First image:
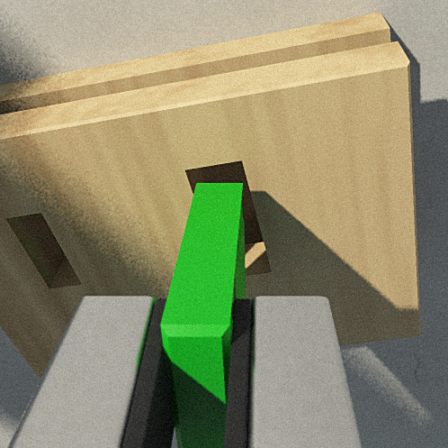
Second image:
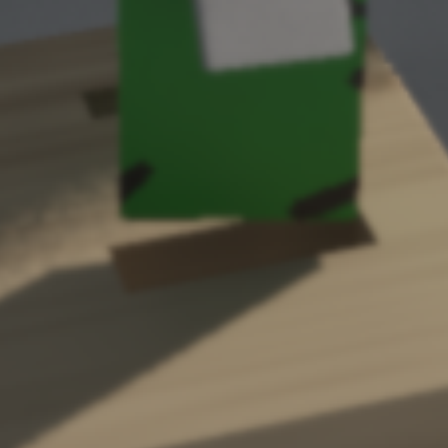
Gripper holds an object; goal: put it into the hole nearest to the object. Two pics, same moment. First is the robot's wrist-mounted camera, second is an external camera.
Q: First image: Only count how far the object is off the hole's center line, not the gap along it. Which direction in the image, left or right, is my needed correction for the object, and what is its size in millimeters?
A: Right, 1.0 mm

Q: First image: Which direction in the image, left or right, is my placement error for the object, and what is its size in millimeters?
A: Left, 1.0 mm

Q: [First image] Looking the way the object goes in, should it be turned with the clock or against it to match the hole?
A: Against it

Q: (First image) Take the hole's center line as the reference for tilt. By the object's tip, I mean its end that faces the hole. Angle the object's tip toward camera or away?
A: toward
